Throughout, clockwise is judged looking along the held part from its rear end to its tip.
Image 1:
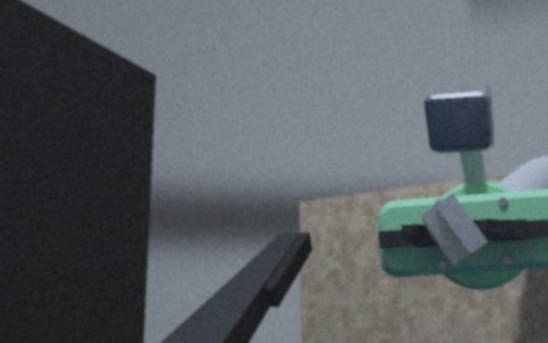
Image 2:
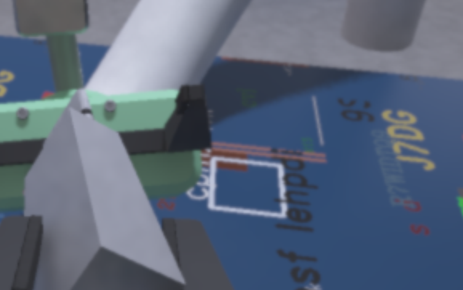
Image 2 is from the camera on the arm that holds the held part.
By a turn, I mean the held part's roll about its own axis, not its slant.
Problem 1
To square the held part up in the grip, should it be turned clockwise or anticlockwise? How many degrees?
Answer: Anticlockwise, 32°

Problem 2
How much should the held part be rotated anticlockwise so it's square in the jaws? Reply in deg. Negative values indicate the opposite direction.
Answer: 32
